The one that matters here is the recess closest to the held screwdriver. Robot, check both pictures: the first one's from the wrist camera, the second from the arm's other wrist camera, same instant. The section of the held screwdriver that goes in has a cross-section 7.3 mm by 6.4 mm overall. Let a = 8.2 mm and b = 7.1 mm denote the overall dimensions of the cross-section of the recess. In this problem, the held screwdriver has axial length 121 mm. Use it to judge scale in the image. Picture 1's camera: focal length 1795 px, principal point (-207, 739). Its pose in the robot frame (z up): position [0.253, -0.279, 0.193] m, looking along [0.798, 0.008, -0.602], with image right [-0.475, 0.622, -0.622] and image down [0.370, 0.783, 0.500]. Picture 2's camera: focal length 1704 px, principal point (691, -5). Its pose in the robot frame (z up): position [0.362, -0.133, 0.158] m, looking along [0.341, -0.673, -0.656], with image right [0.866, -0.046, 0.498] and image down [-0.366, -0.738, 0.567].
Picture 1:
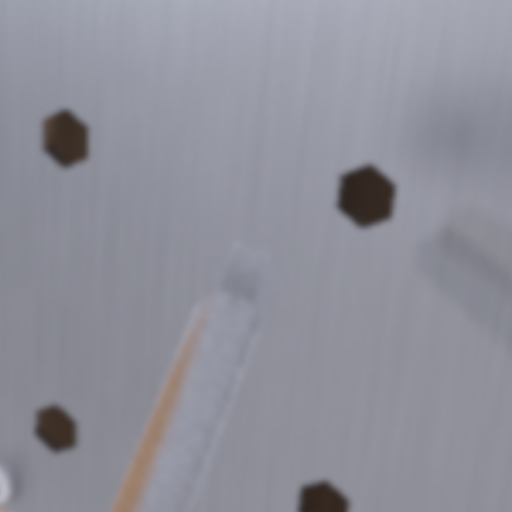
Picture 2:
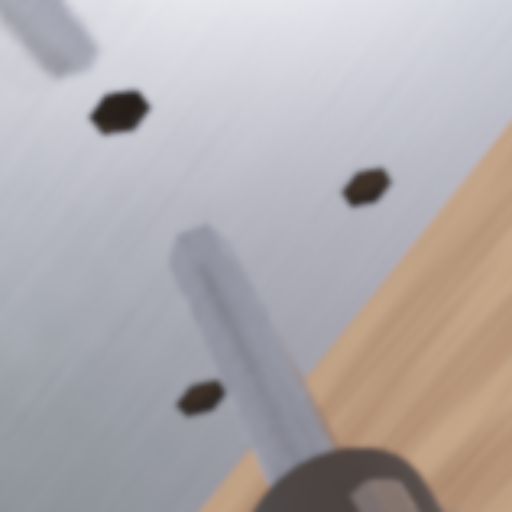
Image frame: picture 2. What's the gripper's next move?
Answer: Tilt the held screwdriver's back end 20° to the far side, pivoting on its tip. Twist it 13° clockwise, as seen from its back end. Shift the held screwdriver 1.5 mm left and 1.7 mm to the near side. Then slide it straight in.
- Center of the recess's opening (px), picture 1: (366, 196)
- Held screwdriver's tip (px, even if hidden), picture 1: (247, 267)
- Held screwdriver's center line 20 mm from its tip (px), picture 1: (203, 377)
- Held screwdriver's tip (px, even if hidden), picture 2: (197, 250)
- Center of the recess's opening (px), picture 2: (120, 112)
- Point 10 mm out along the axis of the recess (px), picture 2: (142, 162)
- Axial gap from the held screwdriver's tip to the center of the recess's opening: 25.7 mm
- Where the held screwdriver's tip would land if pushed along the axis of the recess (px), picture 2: (135, 116)
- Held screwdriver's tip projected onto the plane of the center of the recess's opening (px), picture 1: (348, 194)
